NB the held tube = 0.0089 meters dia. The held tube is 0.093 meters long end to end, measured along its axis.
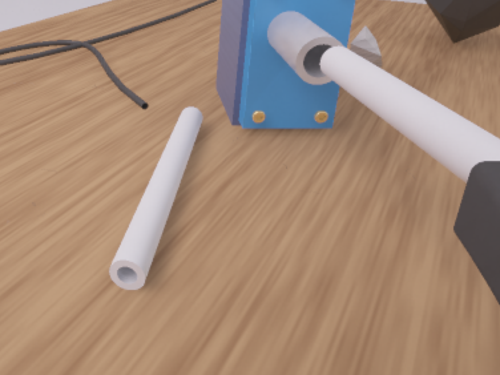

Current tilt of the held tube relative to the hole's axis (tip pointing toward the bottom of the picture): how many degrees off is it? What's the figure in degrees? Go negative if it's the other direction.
2
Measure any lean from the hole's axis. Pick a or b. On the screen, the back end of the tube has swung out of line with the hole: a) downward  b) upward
b
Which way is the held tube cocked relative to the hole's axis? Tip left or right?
Left
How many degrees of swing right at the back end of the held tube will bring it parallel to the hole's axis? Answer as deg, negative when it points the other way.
-3
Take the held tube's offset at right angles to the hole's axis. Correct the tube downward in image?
Yes
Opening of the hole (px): [320, 61]
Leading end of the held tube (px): [336, 61]
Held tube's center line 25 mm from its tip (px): [382, 93]
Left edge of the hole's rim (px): [303, 61]
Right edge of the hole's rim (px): [338, 61]
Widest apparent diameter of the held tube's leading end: 34 px
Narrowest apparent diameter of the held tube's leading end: 28 px
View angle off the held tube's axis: 30°
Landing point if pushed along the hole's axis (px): [322, 50]
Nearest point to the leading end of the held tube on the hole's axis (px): [334, 73]
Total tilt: 3°
